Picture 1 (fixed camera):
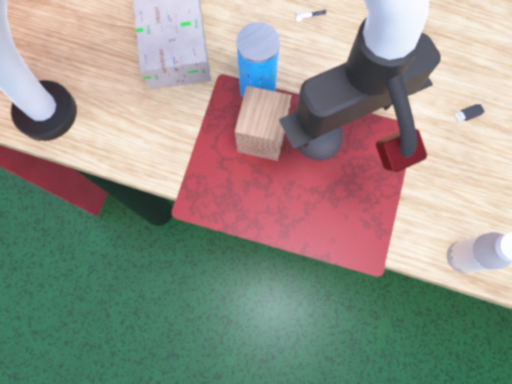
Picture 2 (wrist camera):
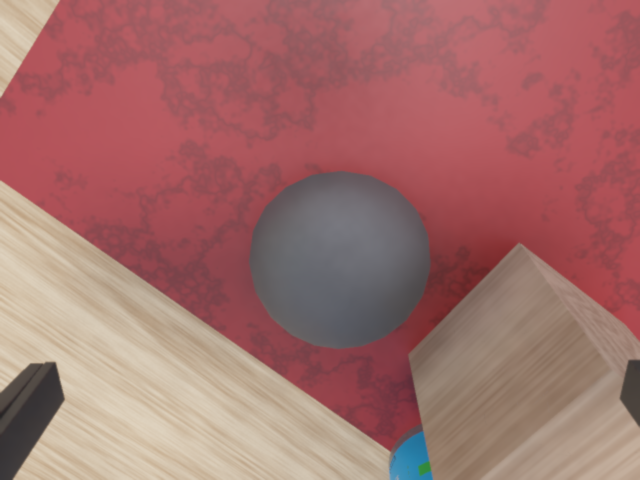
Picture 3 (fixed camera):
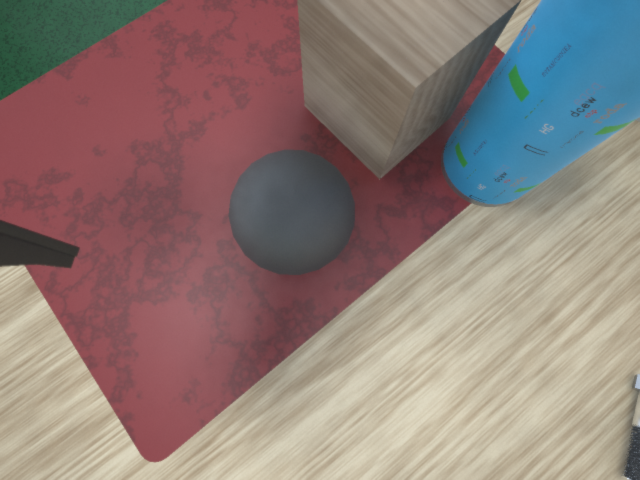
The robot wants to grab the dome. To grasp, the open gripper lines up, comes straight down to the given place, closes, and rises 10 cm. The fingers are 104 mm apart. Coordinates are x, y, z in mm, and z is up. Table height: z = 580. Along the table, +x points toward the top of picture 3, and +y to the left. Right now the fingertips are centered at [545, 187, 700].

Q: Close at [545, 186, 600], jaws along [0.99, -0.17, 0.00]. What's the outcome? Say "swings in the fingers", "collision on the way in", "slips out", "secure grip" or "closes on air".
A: slips out
